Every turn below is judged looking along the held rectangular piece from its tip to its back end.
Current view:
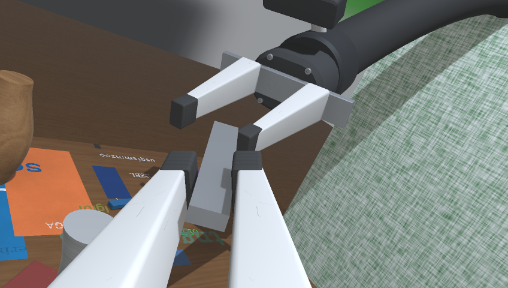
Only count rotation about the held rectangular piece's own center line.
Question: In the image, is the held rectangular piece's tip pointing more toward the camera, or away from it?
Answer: Away
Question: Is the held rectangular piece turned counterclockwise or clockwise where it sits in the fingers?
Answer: Counterclockwise
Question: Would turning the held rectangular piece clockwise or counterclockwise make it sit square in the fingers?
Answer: Clockwise
